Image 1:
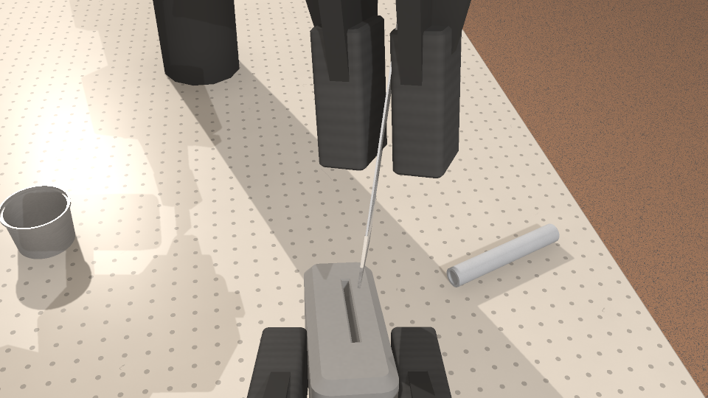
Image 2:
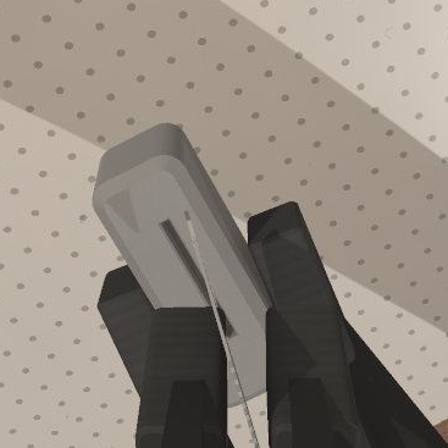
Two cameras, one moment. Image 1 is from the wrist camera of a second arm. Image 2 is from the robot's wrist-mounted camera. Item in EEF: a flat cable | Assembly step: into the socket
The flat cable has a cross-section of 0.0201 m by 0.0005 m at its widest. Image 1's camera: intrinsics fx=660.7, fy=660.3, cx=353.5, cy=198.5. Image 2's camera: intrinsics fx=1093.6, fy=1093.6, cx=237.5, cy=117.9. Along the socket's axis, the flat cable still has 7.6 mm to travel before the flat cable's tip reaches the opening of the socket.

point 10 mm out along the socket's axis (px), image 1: (350, 261)
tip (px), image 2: (206, 277)
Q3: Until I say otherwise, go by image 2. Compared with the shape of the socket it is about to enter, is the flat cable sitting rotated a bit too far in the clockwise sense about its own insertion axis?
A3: Yes
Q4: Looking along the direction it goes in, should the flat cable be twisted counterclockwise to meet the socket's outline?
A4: Yes.
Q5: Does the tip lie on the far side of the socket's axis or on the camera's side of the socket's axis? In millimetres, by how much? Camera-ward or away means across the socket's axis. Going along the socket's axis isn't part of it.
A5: 4.3 mm to the camera's side
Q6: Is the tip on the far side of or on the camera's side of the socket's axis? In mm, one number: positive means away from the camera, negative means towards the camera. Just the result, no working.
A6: -4.3
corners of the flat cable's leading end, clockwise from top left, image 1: (366, 241), (369, 242), (360, 287), (357, 287)
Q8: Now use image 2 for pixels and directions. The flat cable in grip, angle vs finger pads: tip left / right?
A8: left
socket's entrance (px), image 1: (350, 308)
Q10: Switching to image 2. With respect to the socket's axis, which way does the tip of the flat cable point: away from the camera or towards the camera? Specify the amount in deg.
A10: 5° away
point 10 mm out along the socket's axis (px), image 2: (200, 314)
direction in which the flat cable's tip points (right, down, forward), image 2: [-0.14, -0.23, 0.96]
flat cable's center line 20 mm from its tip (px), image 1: (378, 162)
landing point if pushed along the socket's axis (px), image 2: (205, 253)
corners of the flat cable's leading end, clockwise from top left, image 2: (184, 213), (188, 212), (228, 340), (224, 341)
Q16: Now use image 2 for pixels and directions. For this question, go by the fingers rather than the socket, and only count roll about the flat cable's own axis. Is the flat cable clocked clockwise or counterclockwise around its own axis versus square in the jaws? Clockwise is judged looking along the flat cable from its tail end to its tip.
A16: counterclockwise
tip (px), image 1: (363, 263)
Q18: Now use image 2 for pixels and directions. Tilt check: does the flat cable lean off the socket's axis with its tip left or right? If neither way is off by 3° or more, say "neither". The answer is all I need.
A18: left
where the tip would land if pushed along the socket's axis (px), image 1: (363, 297)
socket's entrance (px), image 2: (199, 281)
